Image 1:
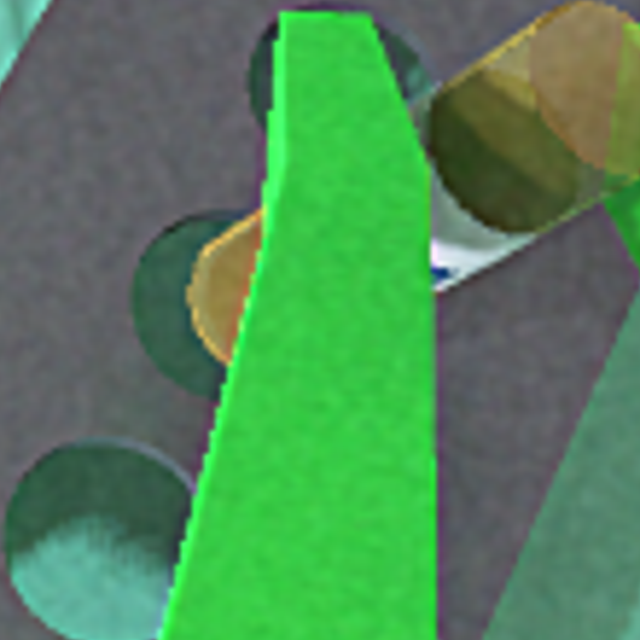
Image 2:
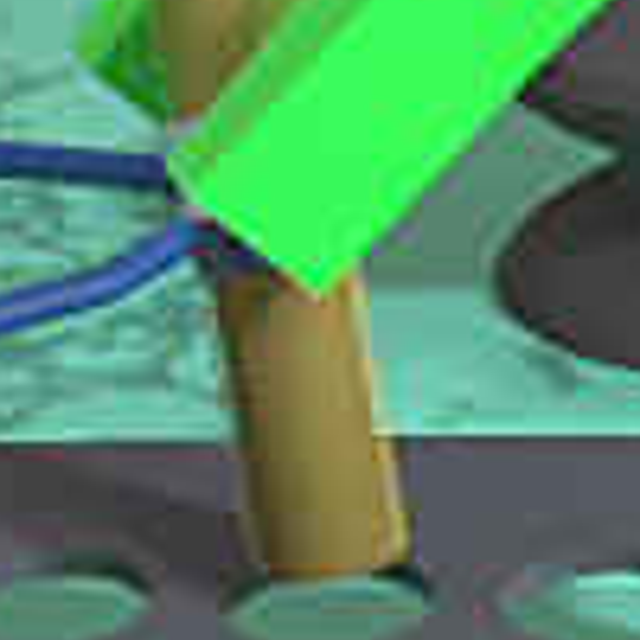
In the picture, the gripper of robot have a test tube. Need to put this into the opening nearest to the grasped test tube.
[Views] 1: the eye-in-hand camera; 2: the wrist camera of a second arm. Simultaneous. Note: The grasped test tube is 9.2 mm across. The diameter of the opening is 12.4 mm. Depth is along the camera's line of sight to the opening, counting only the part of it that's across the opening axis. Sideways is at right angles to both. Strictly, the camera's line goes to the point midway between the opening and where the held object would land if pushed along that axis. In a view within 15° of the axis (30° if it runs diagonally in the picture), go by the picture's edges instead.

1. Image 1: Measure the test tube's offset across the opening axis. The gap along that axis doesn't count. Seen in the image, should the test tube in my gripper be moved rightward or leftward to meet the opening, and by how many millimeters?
Leftward, 1 mm
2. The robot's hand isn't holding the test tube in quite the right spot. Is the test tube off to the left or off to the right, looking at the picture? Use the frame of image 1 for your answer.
It's off to the right.
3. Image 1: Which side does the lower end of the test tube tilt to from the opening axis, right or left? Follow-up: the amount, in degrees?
left, 16°
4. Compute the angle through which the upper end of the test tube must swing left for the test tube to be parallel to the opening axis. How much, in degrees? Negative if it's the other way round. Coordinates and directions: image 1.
16
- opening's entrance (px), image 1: (232, 305)
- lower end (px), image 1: (251, 308)
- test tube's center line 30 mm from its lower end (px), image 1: (543, 126)
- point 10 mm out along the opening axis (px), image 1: (264, 245)
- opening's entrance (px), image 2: (326, 598)
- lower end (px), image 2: (330, 567)
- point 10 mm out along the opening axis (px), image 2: (313, 441)
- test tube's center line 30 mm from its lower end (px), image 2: (236, 42)
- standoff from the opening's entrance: 1 mm
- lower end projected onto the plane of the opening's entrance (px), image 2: (332, 589)
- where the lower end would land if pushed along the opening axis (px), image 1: (246, 316)
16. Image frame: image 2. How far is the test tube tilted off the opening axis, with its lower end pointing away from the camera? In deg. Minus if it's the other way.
-18
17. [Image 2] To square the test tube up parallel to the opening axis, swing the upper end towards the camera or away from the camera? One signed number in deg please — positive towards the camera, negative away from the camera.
18
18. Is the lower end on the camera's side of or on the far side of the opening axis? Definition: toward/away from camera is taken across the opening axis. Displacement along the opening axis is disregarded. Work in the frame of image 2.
far side
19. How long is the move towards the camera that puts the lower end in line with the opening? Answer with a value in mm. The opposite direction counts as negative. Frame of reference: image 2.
1
